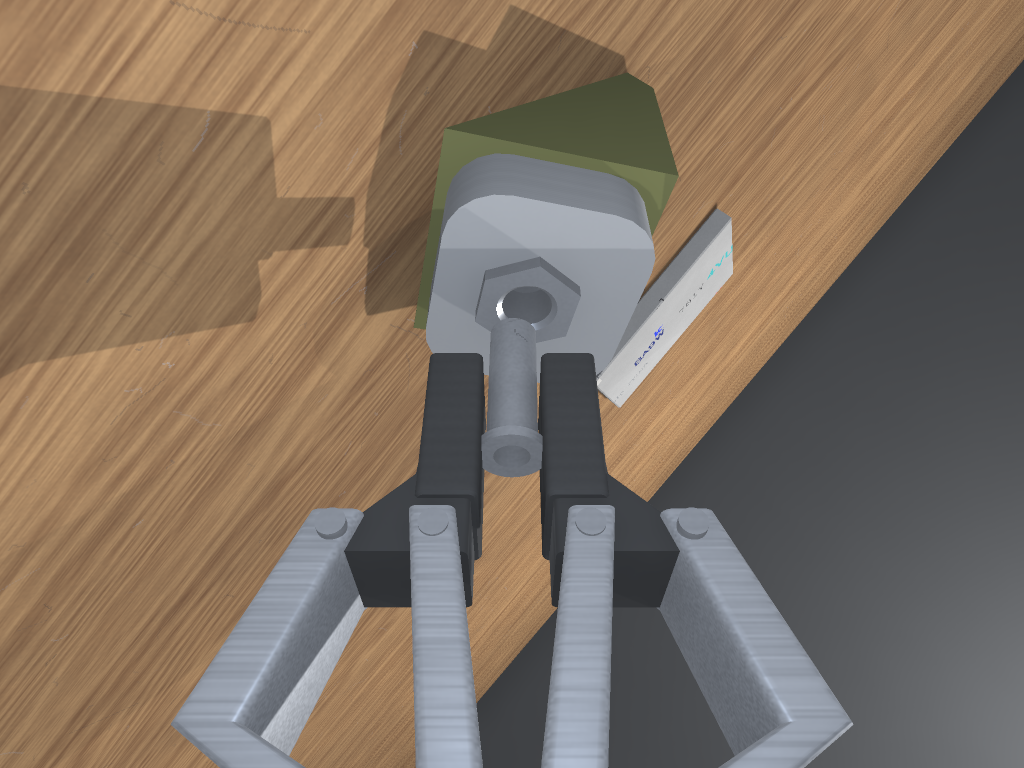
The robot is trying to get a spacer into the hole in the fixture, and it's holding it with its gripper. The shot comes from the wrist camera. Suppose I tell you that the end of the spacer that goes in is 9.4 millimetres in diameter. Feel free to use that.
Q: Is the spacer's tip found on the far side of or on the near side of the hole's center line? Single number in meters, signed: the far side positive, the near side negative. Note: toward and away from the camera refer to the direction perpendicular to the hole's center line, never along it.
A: 0.0031
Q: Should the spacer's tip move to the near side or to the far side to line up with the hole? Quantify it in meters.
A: 0.0031 m to the near side
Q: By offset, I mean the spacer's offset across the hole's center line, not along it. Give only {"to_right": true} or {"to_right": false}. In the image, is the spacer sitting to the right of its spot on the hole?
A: {"to_right": false}
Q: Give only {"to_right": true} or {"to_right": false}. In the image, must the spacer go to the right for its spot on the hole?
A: {"to_right": true}
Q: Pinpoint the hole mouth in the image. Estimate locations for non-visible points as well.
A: (527, 309)
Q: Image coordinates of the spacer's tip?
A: (513, 334)
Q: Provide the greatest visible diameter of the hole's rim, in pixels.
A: 50
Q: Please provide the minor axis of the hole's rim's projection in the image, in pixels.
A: 37
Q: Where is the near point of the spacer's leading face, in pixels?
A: (513, 317)
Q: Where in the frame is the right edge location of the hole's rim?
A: (552, 309)
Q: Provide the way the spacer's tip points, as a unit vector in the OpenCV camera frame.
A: [0.01, -0.74, 0.67]
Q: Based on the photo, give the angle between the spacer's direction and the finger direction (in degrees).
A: 1
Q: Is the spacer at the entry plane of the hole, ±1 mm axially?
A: No
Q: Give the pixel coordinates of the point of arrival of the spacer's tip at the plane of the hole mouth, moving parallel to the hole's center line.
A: (513, 320)
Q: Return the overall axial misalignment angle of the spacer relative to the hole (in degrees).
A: 0
